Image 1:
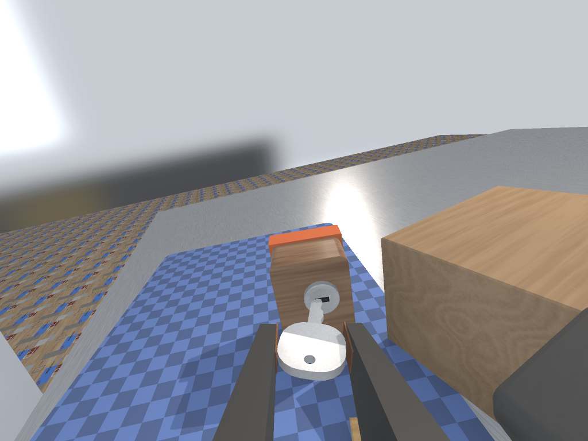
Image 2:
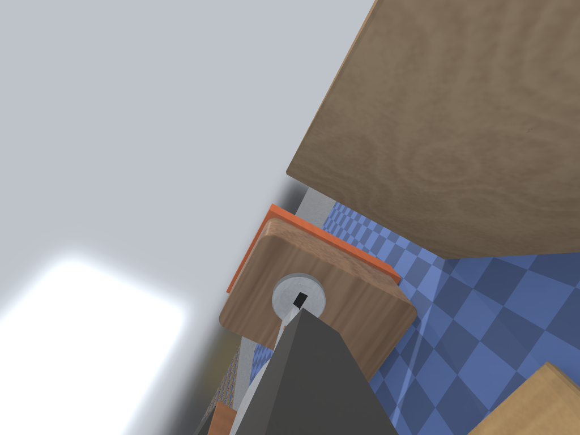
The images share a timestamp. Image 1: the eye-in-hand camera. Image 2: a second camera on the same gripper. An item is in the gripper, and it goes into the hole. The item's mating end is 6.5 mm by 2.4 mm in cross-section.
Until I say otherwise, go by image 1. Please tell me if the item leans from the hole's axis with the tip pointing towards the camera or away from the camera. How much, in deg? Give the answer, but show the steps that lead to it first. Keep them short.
Tip at (318, 301)
30 mm back along its center line: (312, 345)
If it were straight, that would be at (327, 350)
The difference has a component of 6.0 px towards the camera
At about 2.08 px/mm, that's 6.0 / 2.08 = 2.9 mm
Its rear end leans asin(2.9 / 30) = 6° that way, so its tip points away from the camera
Answer: away, 6 degrees

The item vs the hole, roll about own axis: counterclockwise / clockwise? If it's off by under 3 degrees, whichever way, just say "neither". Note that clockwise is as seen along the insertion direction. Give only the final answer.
clockwise

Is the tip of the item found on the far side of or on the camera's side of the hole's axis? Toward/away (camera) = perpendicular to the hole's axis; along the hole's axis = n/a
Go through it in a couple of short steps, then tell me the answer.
Image 1: tip at (318, 301), hole at (322, 300)
Image 2: tip at (294, 307), hole at (298, 302)
Let g be the gap along the axis, d the offset away from image 1's camera, and s the offset to the right in image 1
s ≈ -1.6 mm
In image 1 it looks 0.2 mm out along the axis: 0.6 g + 0.8 d + 0.01 s = 0.2
In image 2 it looks -1.5 mm across the axis (right is positive): 0.87 d + 0.5 s = -1.5
Solving: g = 1.4 mm, d = -0.8 mm
Answer: camera's side

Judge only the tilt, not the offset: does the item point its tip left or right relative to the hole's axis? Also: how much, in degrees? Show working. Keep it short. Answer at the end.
Tip at (318, 301)
30 mm back along its center line: (312, 345)
If it were straight, that would be at (327, 350)
The difference has a component of 13.6 px left
At about 2.67 px/mm, that's 13.6 / 2.67 = 5.1 mm
Its rear end leans asin(5.1 / 30) = 10° that way, so its tip points right
Answer: right, 10 degrees
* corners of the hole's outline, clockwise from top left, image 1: (314, 298), (328, 296), (329, 301), (315, 303)
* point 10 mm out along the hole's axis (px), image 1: (324, 313)
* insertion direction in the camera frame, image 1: [-0.02, -0.34, 0.94]
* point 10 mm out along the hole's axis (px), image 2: (299, 321)
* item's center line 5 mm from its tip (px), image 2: (291, 318)
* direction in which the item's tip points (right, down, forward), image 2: [0.18, -0.33, 0.93]
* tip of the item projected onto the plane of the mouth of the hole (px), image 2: (294, 305)
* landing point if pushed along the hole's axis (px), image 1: (318, 299)
